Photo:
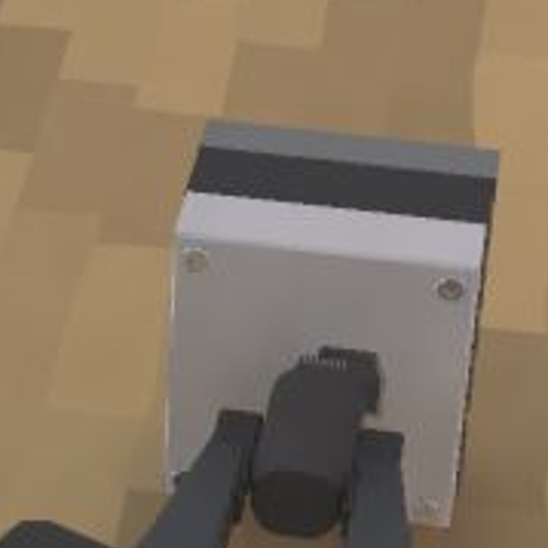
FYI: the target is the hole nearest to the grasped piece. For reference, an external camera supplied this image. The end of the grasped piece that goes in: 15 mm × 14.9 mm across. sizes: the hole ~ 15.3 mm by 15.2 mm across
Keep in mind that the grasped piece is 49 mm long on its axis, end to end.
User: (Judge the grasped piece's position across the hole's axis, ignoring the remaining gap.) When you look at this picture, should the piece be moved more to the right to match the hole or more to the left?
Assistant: right

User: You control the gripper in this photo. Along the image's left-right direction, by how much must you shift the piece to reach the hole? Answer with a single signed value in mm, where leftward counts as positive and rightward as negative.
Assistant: -5 mm
